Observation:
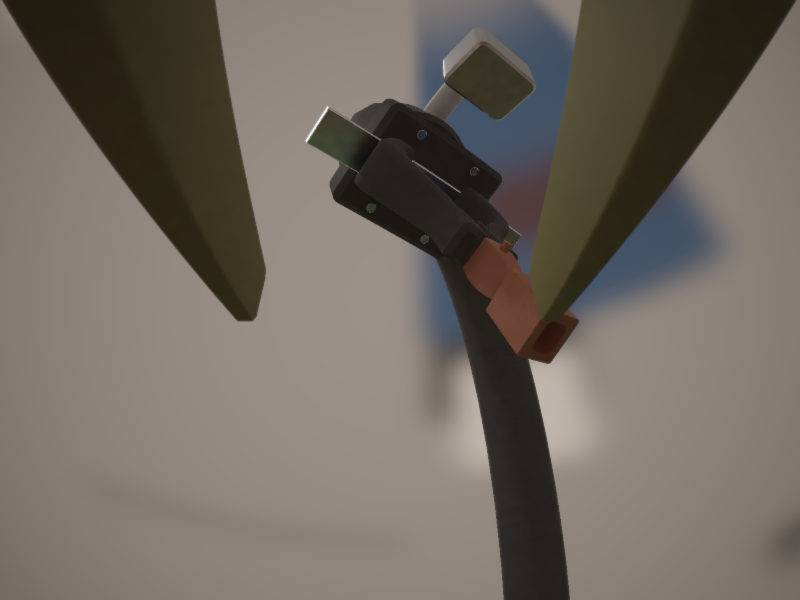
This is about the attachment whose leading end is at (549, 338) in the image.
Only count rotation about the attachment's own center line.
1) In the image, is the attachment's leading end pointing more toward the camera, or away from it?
toward

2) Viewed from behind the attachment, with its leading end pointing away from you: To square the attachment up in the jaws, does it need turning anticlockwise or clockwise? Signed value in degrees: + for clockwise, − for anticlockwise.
-9
